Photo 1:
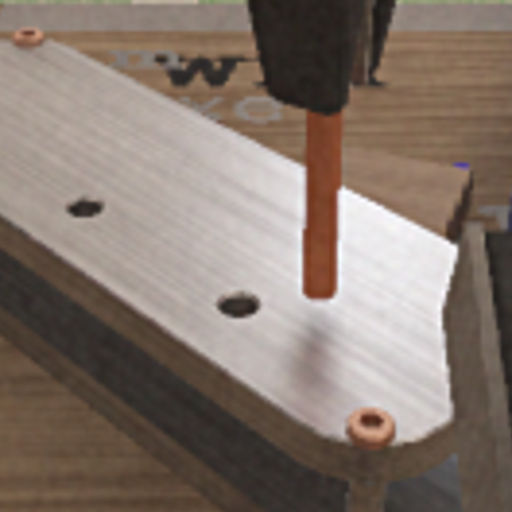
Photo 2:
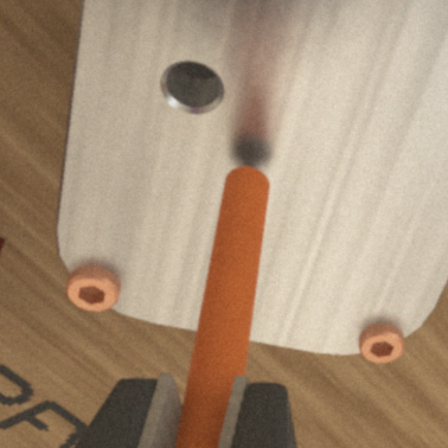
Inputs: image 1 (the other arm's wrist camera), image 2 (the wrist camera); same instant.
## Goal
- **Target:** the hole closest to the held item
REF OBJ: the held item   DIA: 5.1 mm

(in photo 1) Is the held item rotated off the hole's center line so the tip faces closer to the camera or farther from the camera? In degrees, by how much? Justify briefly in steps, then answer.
If it were straight, the held item would be seen about 56° from end-on
It's seen about 54° from end-on
Its back end leans 56 - 54 = 2° closer to the camera, so its tip points farther from the camera
So: farther, 2 degrees
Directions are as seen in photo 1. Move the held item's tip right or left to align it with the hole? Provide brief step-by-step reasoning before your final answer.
Tip at (319, 291), hole at (238, 304)
Gap along the axis ≈ 3.2 mm
Pushed straight in, it lands at (318, 308)
Its miss has a component of 80.0 px right
Scale that way ≈ 6.7 px/mm
Offset = 80.0 / 6.7 = 11.9 mm
So: left
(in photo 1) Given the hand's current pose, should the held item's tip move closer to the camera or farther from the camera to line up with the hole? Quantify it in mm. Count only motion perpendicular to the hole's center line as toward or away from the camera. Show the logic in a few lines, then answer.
Photo 1: tip at (319, 291), hole at (238, 304)
Photo 2: tip at (247, 184), hole at (192, 88)
Let g be the gap along the axis, d the offset away from photo 1's camera, and s the offset to the right in photo 1
s ≈ 12.0 mm
In photo 1 it looks 2.0 mm out along the axis: 0.82 g + 0.57 d - 0.02 s = 2.0
In photo 2 it looks 9.1 mm out along the axis: 0.55 g - 0.6 d + 0.59 s = 9.1
Solving: g = 3.1 mm, d = -0.5 mm
So: farther, 0.5 mm
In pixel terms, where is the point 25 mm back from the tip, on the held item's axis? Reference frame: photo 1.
(323, 144)
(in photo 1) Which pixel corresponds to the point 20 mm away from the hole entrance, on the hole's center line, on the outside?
(239, 188)
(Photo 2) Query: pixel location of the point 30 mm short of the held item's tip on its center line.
(216, 379)
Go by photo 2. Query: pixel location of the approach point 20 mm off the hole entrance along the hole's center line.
(167, 201)
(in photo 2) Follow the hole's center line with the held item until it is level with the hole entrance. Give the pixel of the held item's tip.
(249, 168)
